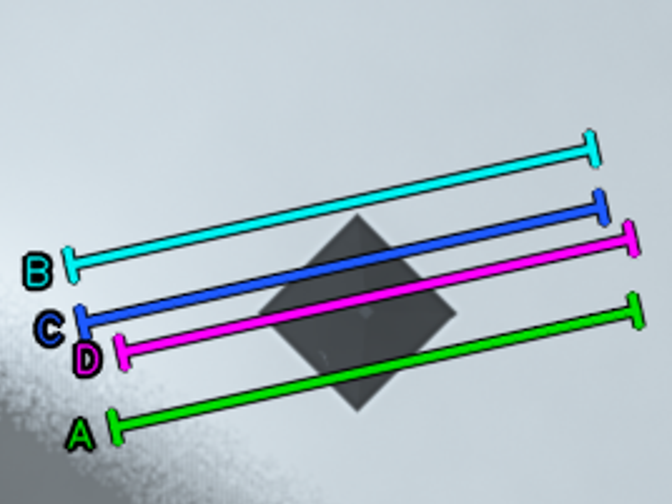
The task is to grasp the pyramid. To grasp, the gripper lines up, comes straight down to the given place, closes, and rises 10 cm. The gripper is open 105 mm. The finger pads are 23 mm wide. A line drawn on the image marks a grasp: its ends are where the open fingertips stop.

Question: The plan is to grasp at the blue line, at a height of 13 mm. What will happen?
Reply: It slips out of the fingers as they lift.
